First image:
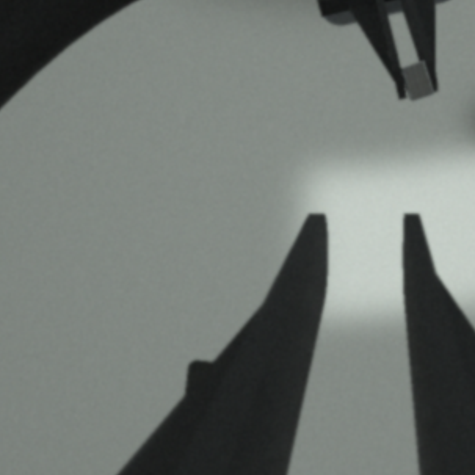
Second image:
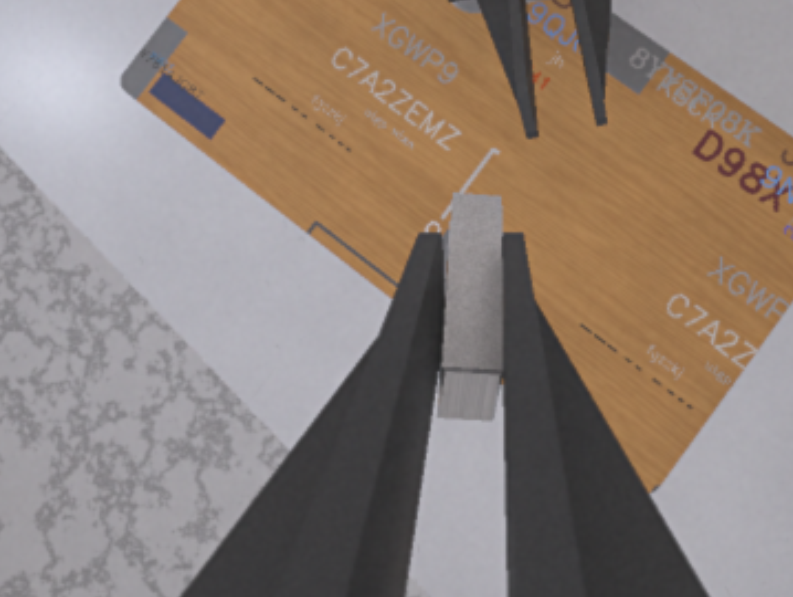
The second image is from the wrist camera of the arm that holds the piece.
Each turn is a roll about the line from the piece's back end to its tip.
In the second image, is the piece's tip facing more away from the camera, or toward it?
away
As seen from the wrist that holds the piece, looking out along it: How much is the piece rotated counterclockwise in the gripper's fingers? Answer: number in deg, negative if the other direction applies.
-6
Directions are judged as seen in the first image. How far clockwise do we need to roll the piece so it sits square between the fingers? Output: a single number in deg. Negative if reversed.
6
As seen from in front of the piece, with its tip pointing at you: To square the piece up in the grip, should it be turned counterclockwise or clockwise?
clockwise
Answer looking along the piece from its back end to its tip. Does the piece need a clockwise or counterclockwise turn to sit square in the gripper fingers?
counterclockwise
